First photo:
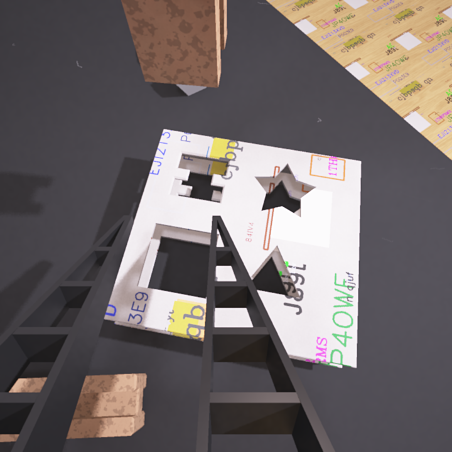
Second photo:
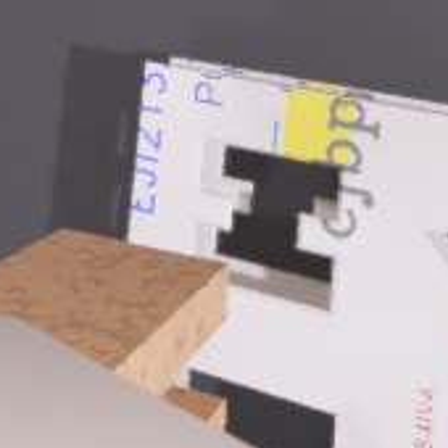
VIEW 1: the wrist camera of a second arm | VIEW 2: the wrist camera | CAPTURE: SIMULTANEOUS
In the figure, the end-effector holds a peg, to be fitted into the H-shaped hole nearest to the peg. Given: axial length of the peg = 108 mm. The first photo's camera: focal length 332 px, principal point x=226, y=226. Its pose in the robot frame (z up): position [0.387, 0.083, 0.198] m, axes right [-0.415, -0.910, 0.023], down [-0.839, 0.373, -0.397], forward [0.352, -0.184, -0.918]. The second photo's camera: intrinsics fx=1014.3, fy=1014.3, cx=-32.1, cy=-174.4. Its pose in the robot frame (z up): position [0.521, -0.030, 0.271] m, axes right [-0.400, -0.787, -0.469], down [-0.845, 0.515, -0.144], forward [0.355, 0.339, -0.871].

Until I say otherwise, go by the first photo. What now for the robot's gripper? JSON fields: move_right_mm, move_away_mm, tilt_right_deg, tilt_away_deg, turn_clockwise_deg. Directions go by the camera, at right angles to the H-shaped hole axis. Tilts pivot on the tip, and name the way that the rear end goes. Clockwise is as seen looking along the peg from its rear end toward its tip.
{"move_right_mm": 0.7, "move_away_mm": 0.4, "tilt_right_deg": 2, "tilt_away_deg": 1, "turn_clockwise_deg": 4}
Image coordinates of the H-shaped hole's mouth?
x=200, y=176
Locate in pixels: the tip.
x=187, y=59
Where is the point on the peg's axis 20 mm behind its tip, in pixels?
x=181, y=12
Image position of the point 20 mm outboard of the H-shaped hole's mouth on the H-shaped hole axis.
x=198, y=158
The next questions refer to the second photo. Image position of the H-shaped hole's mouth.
x=263, y=223
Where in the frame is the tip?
x=141, y=333
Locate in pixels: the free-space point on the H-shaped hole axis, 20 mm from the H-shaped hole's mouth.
x=243, y=240
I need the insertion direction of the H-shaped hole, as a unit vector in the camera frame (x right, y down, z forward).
[0.47, 0.14, 0.87]
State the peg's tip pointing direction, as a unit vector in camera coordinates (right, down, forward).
[0.49, 0.12, 0.86]
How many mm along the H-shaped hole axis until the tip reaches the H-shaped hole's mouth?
90.0 mm
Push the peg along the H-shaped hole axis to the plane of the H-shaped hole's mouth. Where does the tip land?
x=260, y=225
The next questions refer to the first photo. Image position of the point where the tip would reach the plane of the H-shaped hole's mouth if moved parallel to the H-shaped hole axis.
x=199, y=176
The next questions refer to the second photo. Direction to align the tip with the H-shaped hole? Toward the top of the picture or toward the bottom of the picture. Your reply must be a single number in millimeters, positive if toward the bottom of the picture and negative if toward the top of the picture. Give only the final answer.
-0.5
